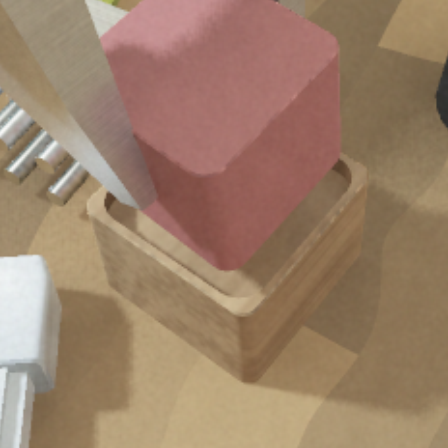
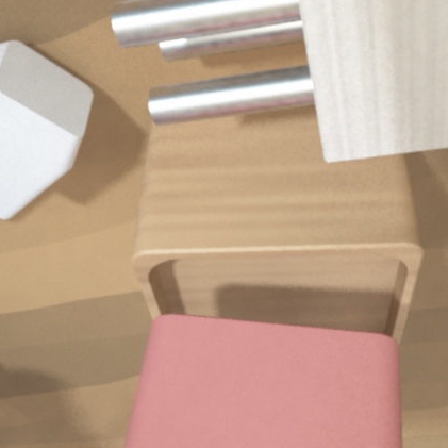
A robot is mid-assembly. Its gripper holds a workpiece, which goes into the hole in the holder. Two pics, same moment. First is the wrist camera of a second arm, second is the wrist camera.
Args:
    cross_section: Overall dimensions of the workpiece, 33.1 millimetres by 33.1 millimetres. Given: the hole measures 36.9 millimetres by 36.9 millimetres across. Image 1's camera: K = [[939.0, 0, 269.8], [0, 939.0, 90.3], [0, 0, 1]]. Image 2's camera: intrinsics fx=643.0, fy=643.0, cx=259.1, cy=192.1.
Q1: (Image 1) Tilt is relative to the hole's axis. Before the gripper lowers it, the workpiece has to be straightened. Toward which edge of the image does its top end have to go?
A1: Right
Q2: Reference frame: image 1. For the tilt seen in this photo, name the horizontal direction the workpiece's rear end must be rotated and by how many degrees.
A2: Right, 4°
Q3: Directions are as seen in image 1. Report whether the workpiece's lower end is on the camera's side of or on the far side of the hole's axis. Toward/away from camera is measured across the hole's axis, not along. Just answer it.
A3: Camera's side
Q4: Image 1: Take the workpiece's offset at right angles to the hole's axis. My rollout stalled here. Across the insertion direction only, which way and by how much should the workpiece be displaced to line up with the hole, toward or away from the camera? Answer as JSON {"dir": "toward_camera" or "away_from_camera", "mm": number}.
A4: {"dir": "away_from_camera", "mm": 0.8}
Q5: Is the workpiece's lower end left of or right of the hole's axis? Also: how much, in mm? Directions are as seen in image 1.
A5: 0.8 mm left
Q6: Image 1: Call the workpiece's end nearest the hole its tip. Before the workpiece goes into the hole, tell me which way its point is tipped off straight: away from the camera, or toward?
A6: Away
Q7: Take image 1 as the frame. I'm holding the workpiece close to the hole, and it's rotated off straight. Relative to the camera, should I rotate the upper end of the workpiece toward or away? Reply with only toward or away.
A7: away
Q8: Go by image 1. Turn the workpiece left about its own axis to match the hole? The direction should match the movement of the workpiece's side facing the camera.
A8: No
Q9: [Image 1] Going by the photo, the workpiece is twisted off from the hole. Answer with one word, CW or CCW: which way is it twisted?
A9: CW
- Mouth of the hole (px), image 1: (229, 188)
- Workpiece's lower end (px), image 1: (222, 163)
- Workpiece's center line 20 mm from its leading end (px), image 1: (209, 99)
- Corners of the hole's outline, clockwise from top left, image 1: (91, 204), (215, 87), (363, 172), (245, 309)
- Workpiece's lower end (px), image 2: (273, 372)
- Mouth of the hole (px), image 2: (279, 320)
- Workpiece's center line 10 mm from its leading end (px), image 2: (266, 441)
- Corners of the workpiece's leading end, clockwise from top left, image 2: (149, 309), (404, 333), (369, 422), (175, 401)
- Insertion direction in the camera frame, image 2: [0.00, -0.78, 0.63]
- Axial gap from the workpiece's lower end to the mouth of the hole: 8.8 mm
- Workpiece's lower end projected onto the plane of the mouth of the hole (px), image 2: (272, 319)
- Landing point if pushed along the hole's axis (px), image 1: (225, 191)
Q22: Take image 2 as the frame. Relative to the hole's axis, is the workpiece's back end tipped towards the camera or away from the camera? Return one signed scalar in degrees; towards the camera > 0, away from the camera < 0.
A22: 0
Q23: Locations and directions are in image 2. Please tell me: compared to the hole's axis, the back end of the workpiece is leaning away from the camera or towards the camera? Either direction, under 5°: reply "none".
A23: none
